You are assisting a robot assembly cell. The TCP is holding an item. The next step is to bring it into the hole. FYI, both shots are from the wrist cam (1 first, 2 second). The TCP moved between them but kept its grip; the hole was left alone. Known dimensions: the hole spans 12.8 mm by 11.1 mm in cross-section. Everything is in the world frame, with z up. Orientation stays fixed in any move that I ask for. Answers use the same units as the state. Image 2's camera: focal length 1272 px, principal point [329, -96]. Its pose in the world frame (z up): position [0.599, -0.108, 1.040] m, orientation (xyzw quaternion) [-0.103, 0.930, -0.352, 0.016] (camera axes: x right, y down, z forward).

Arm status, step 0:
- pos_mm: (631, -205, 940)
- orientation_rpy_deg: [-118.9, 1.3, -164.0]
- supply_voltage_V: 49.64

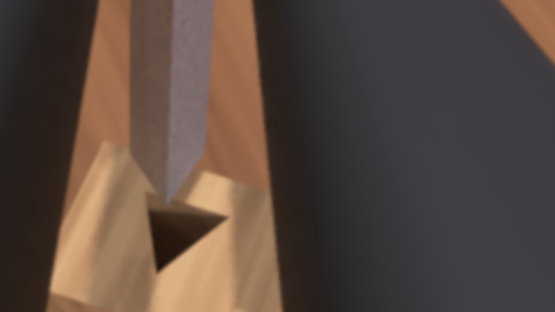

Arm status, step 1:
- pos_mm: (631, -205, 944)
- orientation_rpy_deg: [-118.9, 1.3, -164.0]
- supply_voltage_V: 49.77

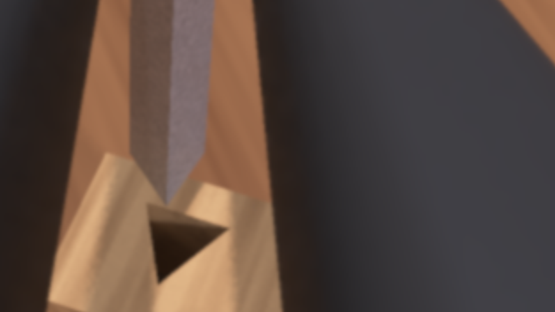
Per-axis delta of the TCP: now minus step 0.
(0, 0, 4)
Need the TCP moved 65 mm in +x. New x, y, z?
(696, -205, 944)
